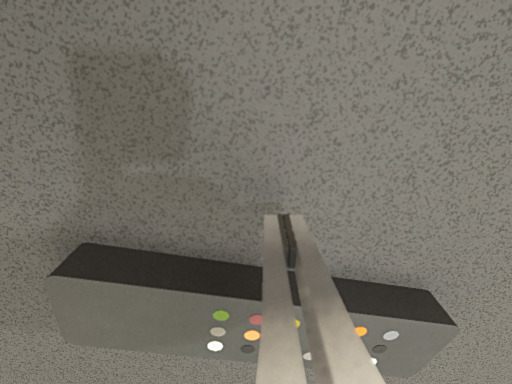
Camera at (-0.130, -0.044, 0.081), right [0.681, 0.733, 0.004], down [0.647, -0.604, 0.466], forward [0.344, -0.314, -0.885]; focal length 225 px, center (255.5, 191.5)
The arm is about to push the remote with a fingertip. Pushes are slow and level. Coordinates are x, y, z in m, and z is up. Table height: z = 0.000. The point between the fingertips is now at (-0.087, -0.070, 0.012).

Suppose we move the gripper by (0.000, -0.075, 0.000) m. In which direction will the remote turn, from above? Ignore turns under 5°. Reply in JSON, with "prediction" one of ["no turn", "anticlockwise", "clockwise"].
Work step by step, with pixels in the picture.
The push goes from (282, 222) to (162, 309).
In the picture, it goes mostly left.
The center of mass is at (260, 316).
The push's line passes above the center of mass.
Pushing left, above the center of mass, turns it counterclockwise.
Answer: {"prediction": "anticlockwise"}

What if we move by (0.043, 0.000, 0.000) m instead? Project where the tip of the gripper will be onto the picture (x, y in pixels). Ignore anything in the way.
(344, 280)

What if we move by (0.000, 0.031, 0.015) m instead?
(376, 191)
